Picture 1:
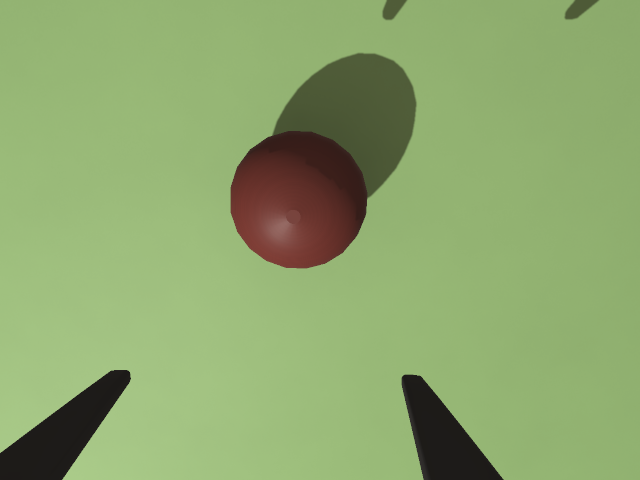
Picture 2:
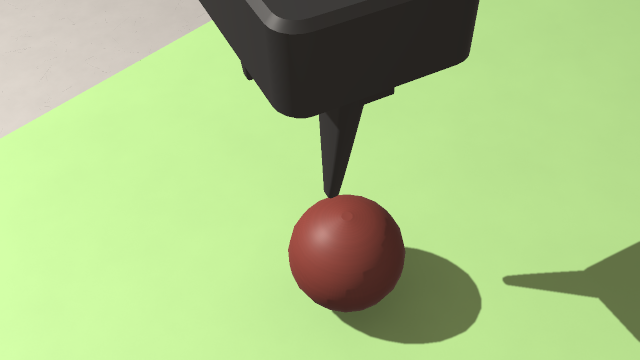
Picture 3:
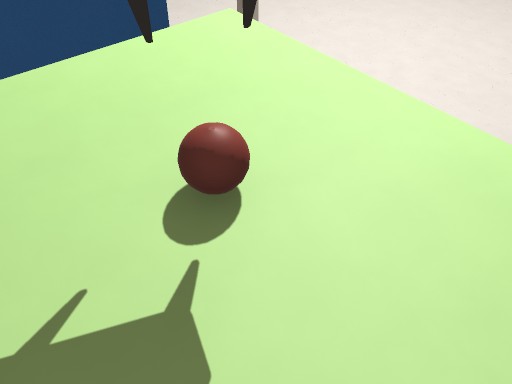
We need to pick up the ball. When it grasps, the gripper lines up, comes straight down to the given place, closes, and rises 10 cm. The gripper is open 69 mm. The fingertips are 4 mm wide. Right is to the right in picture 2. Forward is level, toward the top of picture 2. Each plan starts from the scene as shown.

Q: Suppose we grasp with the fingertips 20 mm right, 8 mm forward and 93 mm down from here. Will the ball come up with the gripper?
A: Yes

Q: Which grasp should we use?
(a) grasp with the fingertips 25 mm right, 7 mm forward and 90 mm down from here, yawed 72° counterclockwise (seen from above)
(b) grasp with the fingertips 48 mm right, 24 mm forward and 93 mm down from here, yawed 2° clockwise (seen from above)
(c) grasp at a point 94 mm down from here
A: (a)

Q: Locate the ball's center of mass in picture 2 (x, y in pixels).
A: (346, 252)

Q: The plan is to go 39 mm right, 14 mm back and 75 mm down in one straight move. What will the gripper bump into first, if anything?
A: The ball

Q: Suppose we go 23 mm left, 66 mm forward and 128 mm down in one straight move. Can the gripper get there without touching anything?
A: No

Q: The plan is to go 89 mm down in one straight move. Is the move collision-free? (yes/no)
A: yes
